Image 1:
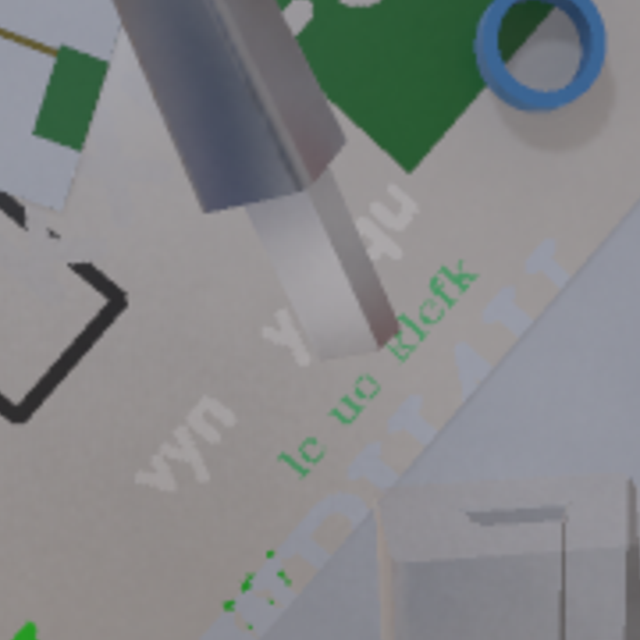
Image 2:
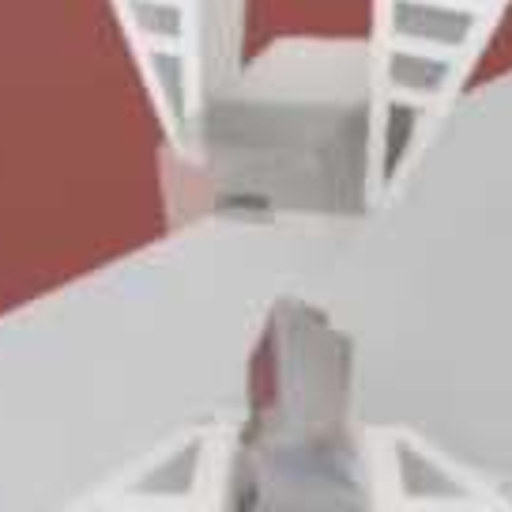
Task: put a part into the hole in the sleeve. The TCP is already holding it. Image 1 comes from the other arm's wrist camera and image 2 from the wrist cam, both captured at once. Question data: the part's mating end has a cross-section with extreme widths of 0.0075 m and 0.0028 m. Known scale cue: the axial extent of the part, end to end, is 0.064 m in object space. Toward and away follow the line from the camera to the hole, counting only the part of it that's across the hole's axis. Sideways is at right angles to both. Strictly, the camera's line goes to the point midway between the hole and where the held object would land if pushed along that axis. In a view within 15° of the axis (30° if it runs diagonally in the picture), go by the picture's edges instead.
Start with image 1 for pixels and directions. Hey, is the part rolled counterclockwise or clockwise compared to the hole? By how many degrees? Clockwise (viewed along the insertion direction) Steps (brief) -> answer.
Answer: Across its tip, its midline runs from (317, 353) to (395, 339)
Matched to the hole, that would run from (314, 364) to (397, 328)
So it's rolled about 29° clockwise
Answer: Clockwise, 29°
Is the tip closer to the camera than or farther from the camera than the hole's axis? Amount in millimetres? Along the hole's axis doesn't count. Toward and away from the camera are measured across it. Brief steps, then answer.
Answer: Image 1: tip at (355, 346), hole at (518, 513)
Image 2: tip at (300, 312), hole at (242, 209)
Let g be the gap along the axis, d the offset away from image 1's camera, and s the offset to the right in image 1
s ≈ -12.9 mm
In image 1 it looks 13.6 mm out along the axis: 0.93 g + 0.36 d + 0.02 s = 13.6
In image 2 it looks 13.3 mm across the axis (right is positive): 0.6 d - 0.8 s = 13.3
Solving: g = 13.0 mm, d = 5.0 mm
Answer: Farther, 5.0 mm
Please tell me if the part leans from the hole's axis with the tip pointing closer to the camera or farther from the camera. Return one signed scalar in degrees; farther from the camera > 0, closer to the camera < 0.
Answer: 14
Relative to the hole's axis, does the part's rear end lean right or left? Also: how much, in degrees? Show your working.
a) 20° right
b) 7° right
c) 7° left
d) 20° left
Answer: Tip at (355, 346)
20 mm back along its center line: (248, 118)
If it were straight, that would be at (343, 89)
The difference has a component of 90.9 px left
At about 13.5 px/mm, that's 90.9 / 13.5 = 6.7 mm
Its rear end leans asin(6.7 / 20) = 20° that way, so its tip points right
Answer: d
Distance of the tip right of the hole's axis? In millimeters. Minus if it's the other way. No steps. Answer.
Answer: -12.9
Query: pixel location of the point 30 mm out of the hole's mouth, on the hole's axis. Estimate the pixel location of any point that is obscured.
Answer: (516, 134)
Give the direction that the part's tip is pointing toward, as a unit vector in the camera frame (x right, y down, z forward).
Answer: [0.33, 0.77, 0.55]
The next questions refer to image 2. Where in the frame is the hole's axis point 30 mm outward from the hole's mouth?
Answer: (138, 324)
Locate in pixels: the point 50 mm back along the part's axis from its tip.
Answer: (298, 496)
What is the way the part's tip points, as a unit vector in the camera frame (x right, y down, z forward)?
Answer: [0.01, -0.28, 0.96]
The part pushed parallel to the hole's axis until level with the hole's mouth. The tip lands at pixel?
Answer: (336, 263)
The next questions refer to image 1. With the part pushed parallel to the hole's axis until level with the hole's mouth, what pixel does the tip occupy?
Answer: (363, 496)
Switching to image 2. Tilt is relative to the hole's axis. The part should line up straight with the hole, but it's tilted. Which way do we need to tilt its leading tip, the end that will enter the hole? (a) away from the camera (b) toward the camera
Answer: b
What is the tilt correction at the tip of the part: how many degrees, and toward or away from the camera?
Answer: 22° toward the camera
